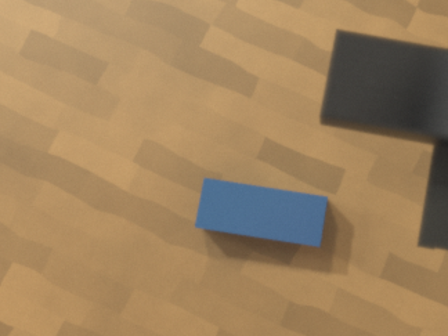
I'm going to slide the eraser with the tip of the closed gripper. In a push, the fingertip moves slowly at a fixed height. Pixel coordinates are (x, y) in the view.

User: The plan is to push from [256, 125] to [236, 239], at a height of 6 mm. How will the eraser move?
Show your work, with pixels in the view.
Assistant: In the view, it goes mostly down.
The center of mass is at [263, 212].
The push's line passes left of the center of mass.
Pushing down, left of the center of mass, turns it counterclockwise.
Answer: It slides, and turns counterclockwise by about 55° (seen from above).
